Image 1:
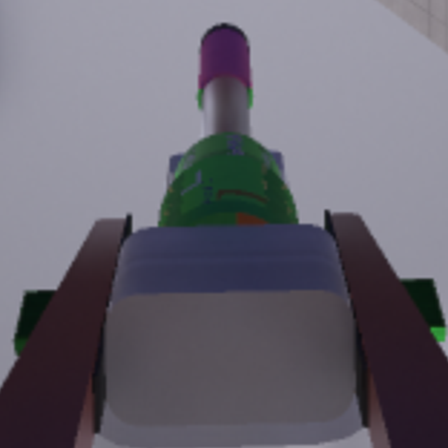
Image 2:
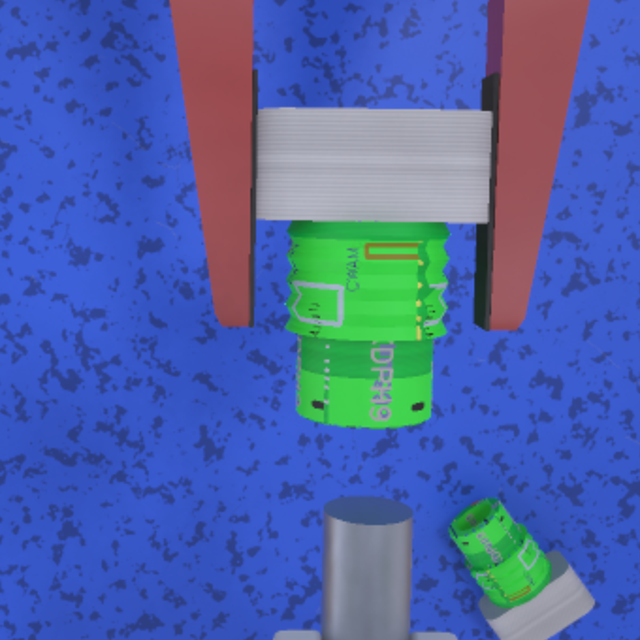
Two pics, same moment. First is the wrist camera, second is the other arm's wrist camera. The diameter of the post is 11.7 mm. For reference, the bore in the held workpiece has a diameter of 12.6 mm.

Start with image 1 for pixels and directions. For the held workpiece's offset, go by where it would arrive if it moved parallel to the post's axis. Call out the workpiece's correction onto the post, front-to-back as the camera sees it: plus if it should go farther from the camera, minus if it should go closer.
+10.5 mm
